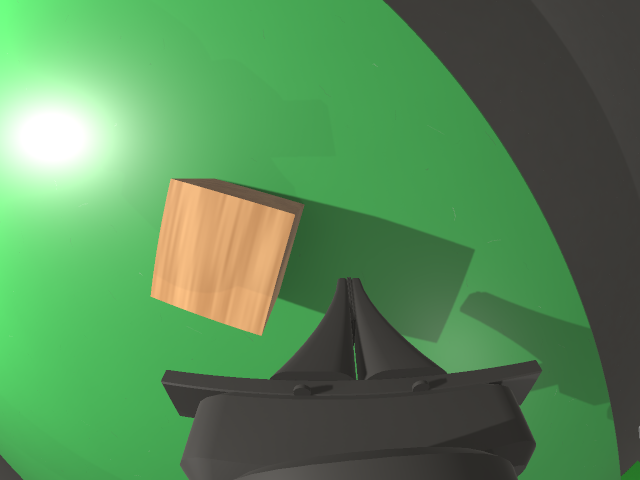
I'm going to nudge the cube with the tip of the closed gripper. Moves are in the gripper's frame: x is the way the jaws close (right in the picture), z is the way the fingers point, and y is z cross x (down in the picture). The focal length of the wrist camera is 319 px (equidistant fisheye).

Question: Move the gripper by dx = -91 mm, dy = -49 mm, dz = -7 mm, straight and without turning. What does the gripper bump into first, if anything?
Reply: The cube
